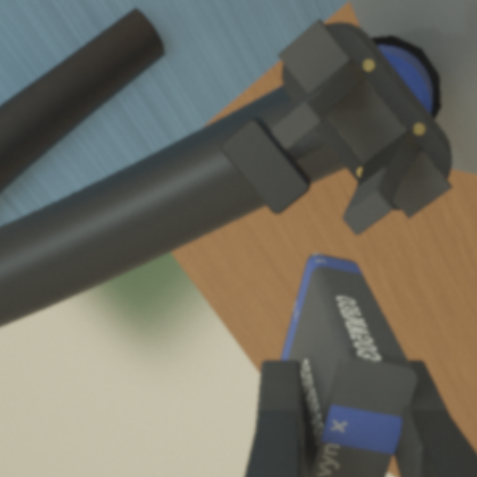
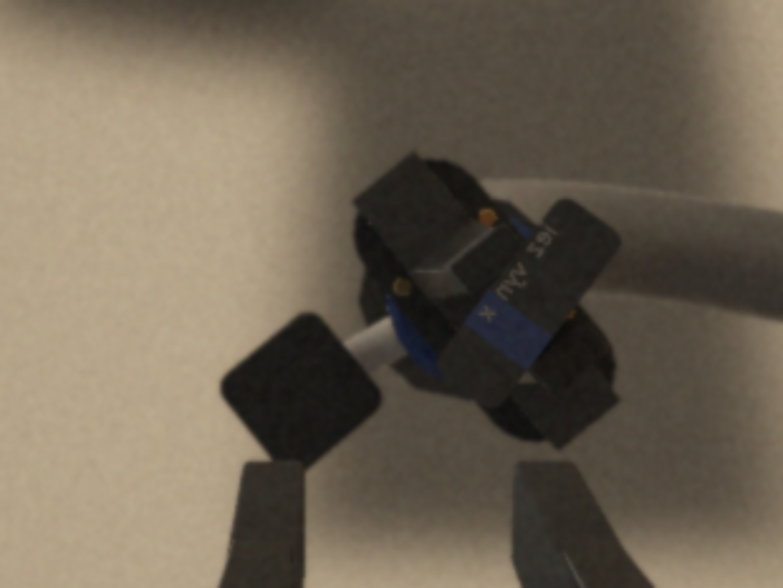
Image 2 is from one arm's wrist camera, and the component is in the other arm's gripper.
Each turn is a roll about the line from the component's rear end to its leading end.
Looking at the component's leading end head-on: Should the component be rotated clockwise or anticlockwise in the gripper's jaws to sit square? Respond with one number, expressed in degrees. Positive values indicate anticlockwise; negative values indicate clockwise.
-14
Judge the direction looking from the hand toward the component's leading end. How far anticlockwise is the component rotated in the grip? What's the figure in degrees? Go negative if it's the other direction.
-14
